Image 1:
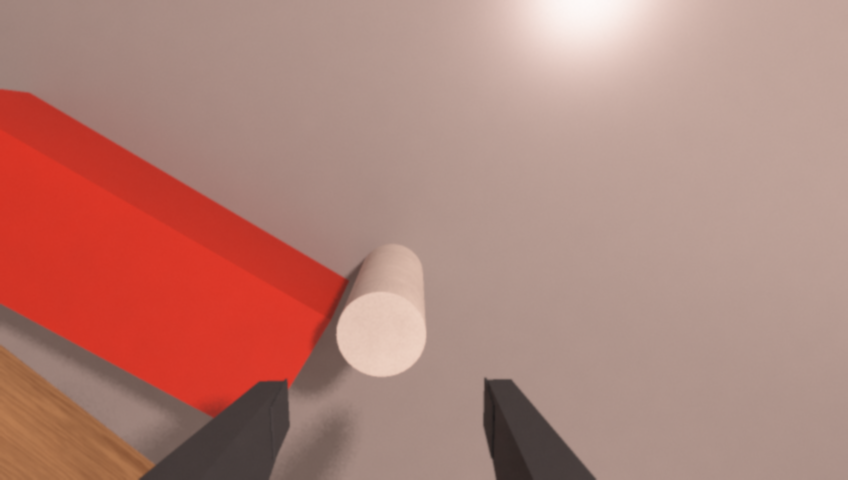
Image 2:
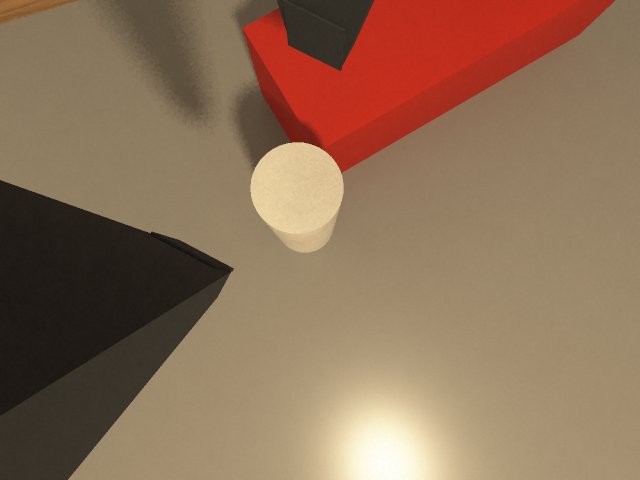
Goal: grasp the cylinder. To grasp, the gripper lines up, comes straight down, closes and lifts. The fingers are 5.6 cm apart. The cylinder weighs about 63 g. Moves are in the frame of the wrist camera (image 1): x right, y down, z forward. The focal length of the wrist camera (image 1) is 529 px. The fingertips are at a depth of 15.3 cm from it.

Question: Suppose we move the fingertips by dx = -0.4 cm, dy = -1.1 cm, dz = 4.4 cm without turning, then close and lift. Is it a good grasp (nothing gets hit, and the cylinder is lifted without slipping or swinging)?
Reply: Yes

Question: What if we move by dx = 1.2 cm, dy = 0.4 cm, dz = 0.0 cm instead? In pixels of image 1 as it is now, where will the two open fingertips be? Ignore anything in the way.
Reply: [330, 415] and [524, 414]
